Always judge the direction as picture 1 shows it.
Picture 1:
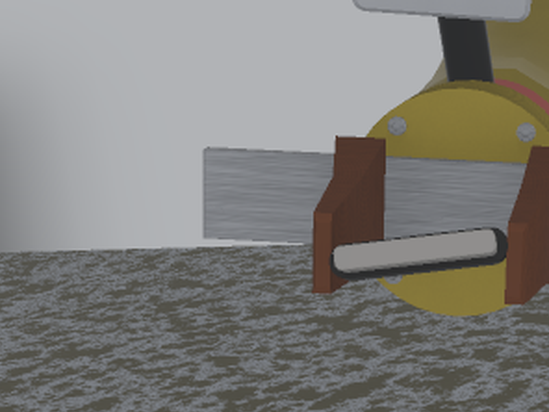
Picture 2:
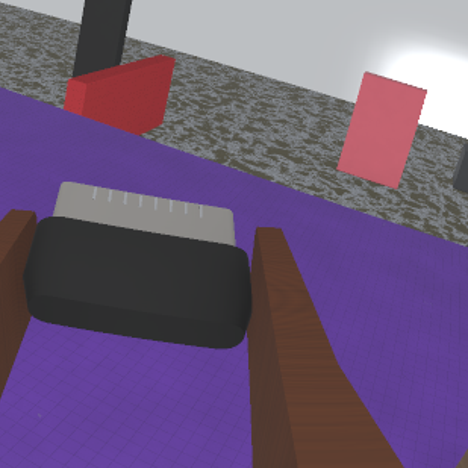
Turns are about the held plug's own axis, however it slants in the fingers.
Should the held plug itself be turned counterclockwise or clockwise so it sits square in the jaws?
clockwise
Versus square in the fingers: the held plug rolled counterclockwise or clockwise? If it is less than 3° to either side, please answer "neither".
counterclockwise
